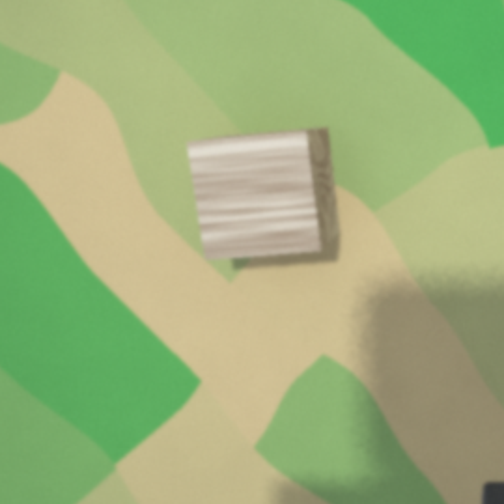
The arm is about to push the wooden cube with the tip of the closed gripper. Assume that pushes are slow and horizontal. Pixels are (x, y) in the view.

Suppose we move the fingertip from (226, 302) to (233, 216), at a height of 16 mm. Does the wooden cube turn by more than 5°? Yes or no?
Yes
